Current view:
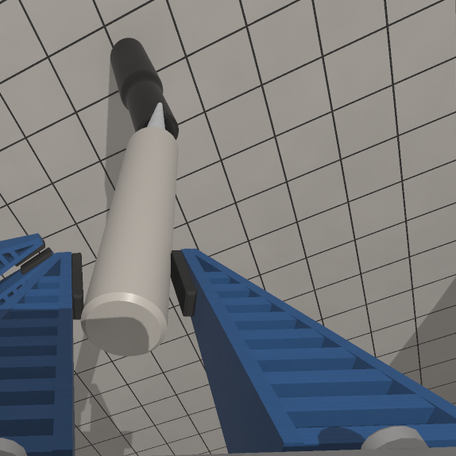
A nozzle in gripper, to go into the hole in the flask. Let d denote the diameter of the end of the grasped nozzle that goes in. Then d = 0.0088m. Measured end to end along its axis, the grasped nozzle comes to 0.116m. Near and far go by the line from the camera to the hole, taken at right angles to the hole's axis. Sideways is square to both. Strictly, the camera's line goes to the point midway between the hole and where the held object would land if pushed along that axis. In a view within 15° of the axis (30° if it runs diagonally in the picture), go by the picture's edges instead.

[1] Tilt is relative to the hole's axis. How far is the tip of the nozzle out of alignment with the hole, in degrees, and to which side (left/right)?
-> 10.6 degrees, right

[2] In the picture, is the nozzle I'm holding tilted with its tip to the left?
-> No

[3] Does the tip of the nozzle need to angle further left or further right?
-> Further left

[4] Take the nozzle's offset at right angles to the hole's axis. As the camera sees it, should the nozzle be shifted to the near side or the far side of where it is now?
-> the far side
